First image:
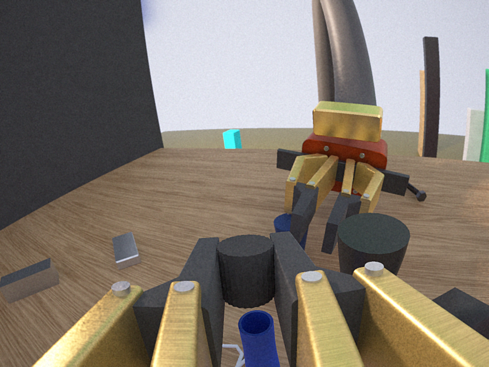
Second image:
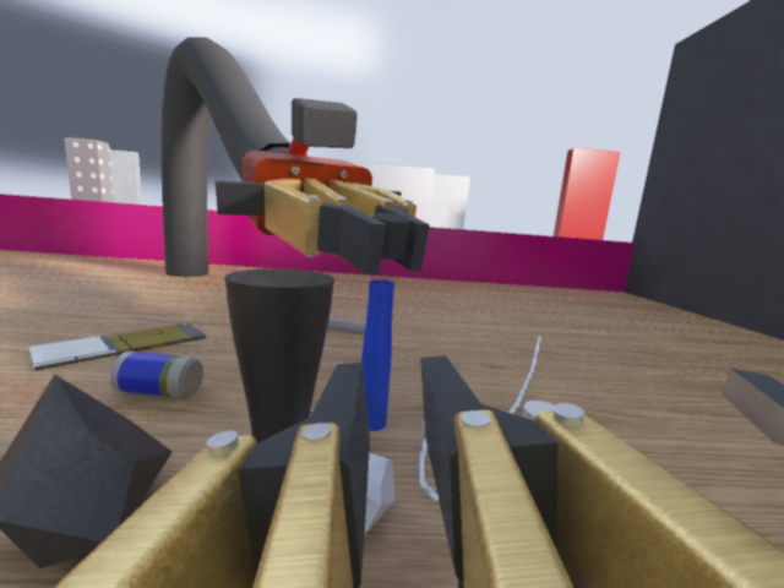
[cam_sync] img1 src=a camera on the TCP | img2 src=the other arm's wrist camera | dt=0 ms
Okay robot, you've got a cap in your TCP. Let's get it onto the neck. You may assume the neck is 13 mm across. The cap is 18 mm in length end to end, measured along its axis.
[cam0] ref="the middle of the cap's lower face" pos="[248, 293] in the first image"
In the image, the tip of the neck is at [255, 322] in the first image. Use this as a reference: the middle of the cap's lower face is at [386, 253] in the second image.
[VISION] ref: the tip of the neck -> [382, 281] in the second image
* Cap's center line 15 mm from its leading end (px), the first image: [245, 253]
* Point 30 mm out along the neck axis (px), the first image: [245, 259]
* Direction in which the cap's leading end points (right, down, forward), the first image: [0.07, 0.98, 0.17]
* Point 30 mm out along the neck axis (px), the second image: [386, 221]
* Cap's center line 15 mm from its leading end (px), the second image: [391, 223]
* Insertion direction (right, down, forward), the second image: [-0.08, 0.98, 0.21]
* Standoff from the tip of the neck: 14 mm
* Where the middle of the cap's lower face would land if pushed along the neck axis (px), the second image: [384, 282]
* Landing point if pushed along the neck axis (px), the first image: [253, 320]

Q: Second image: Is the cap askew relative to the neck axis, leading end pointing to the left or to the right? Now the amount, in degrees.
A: Left, 3.6°

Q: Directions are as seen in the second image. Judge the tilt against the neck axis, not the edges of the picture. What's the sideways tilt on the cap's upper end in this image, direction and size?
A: Right, 3.6°

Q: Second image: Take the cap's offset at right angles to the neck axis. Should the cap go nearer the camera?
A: No

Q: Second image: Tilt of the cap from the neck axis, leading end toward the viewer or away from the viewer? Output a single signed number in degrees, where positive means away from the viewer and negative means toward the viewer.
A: +12.0
